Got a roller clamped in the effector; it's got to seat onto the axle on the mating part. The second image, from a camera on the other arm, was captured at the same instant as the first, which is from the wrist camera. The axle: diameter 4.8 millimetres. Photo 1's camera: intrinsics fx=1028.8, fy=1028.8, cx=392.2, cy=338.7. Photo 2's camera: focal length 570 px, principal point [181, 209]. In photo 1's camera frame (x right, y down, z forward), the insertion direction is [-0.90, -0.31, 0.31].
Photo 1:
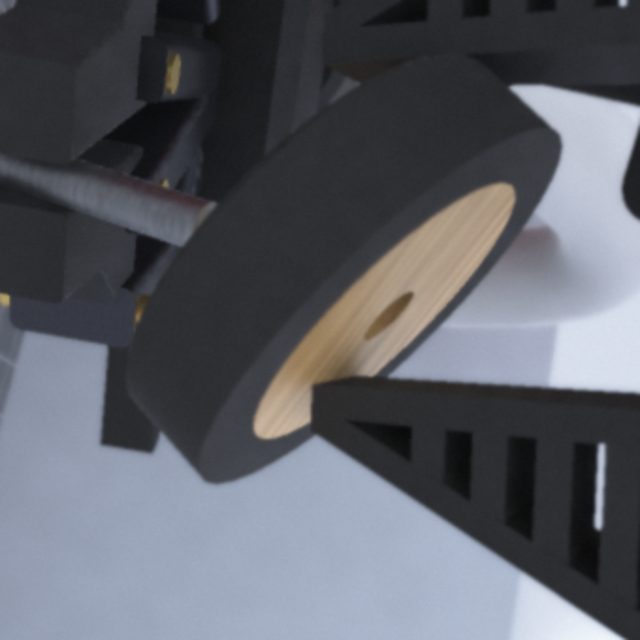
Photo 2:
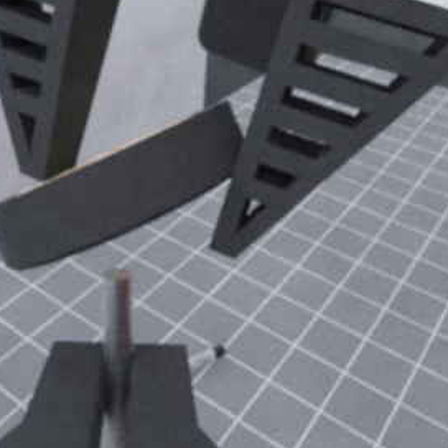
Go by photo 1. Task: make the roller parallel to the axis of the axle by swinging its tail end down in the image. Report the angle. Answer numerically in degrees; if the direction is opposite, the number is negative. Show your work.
Leading end at [313, 239]
10 mm back along its center line: [392, 320]
If it were straight, that would be at [418, 273]
The difference has a component of 52.8 px down in the image
At about 11.94 px/mm, that's 52.8 / 11.94 = 4.4 mm
Its tail end leans asin(4.4 / 10) = 26° that way, so its leading end points up in the image
So: -26
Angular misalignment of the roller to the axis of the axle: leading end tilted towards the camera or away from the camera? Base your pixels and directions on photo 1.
towards
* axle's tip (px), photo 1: [207, 227]
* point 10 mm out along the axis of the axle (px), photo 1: [303, 260]
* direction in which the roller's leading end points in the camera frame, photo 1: [-0.68, -0.70, 0.20]
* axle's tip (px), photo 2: [117, 274]
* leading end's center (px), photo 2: [131, 210]
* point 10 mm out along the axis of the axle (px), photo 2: [116, 215]
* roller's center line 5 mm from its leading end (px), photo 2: [117, 181]
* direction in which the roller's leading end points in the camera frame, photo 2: [0.41, 0.90, 0.16]
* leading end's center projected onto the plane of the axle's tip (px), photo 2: [131, 273]
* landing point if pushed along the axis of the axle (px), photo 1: [208, 204]
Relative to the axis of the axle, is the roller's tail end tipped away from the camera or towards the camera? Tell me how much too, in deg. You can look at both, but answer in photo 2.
10° away
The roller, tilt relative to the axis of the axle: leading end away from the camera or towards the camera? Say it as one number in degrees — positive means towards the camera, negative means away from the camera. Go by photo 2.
10
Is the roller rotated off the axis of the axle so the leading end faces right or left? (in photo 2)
right
